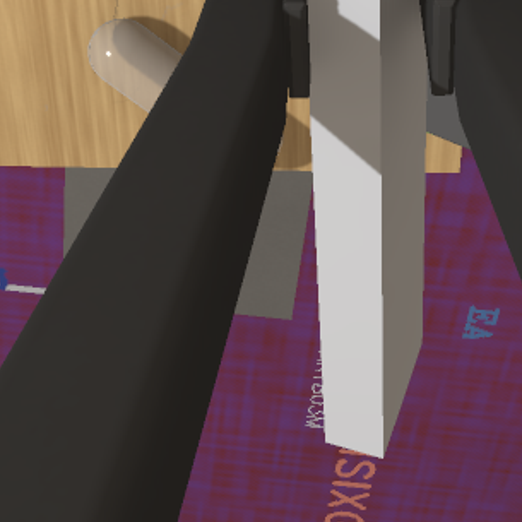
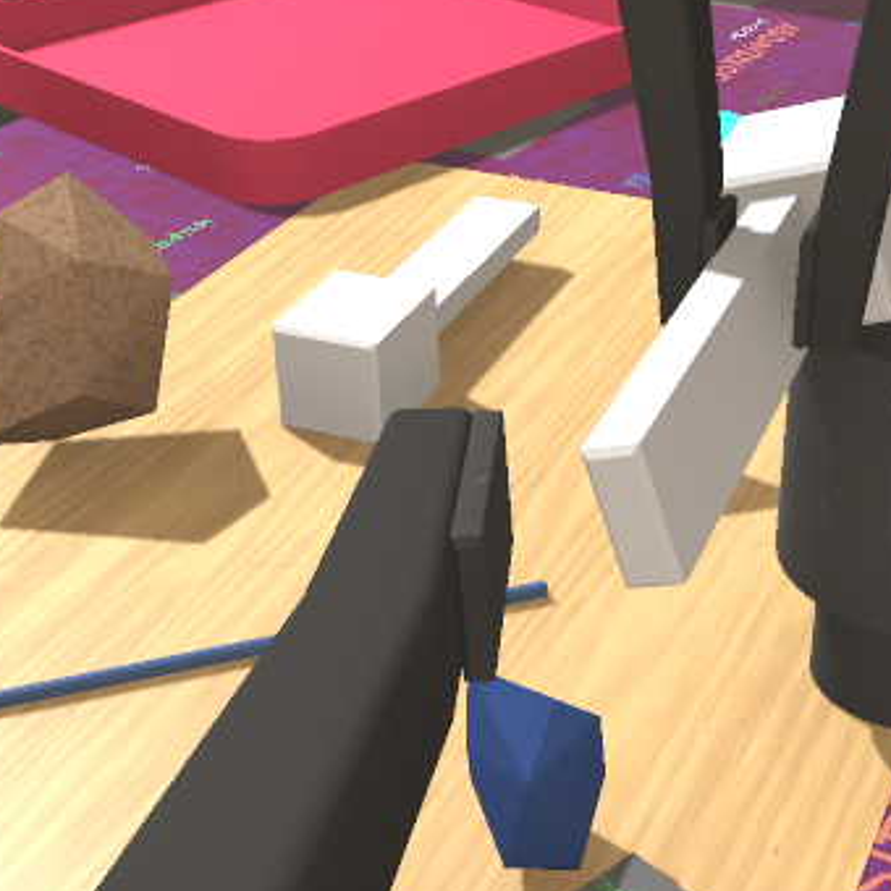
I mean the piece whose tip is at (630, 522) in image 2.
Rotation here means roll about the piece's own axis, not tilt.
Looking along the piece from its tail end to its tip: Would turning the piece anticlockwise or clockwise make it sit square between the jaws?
anticlockwise
